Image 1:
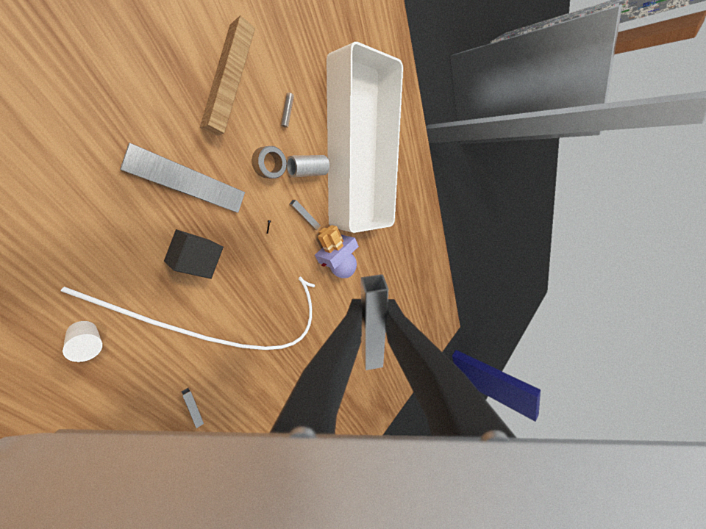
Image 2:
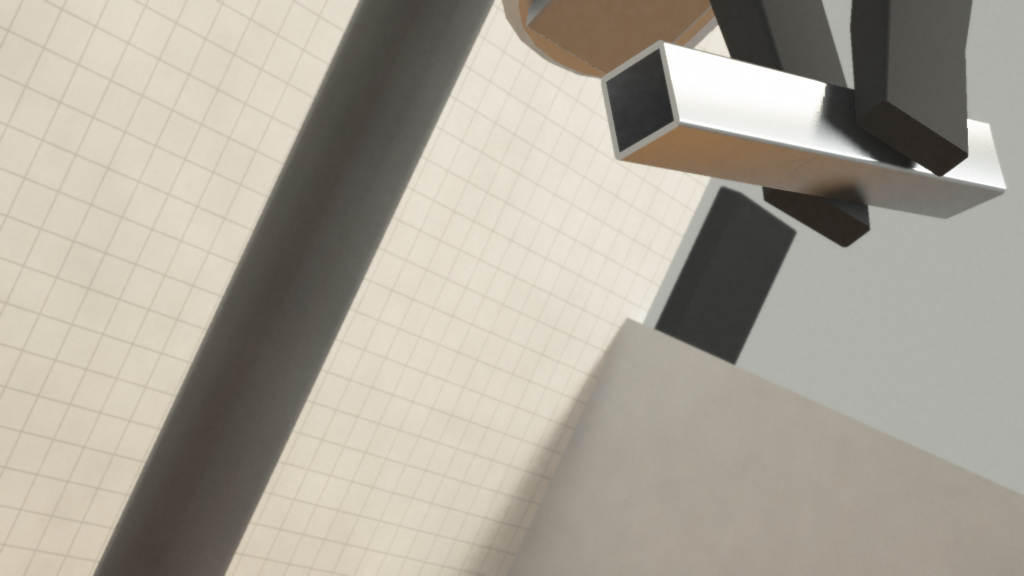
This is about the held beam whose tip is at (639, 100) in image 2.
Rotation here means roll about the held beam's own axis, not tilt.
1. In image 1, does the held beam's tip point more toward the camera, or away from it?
away
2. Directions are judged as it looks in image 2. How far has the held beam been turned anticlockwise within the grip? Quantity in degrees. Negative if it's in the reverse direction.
-11
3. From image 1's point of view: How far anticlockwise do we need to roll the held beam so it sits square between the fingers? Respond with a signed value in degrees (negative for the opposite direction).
-11
